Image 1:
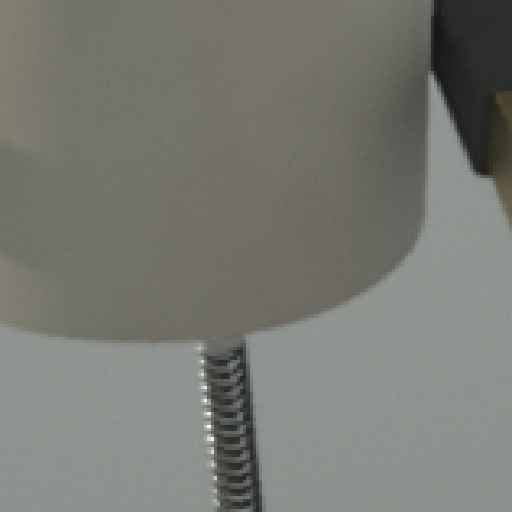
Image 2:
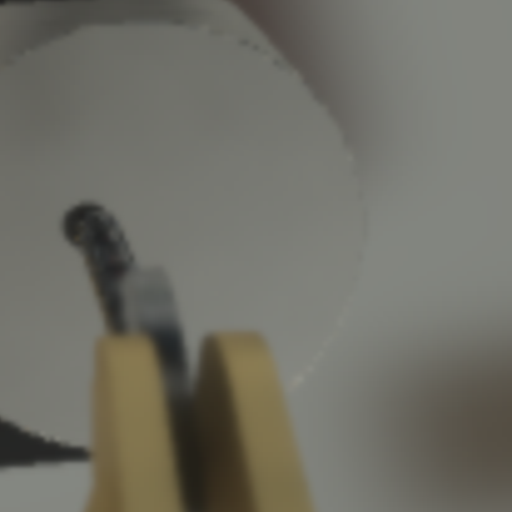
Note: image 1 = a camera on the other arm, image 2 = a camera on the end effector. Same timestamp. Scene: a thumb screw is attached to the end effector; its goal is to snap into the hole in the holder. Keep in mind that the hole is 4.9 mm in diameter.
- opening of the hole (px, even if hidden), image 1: [175, 212]
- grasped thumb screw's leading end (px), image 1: [221, 336]
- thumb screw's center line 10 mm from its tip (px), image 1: [234, 452]
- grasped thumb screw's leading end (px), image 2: [98, 231]
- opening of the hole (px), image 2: [86, 226]
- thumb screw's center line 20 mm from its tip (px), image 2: [125, 304]
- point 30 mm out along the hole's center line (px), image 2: [123, 373]
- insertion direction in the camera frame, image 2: [0.00, -0.34, 0.94]
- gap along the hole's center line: 10.4 mm
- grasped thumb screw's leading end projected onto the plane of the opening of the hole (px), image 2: [87, 190]
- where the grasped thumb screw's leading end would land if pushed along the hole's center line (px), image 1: [223, 212]
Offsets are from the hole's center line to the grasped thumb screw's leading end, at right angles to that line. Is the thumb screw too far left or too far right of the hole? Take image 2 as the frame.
right
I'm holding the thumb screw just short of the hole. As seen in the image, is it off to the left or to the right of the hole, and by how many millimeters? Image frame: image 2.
To the right, 0.9 mm
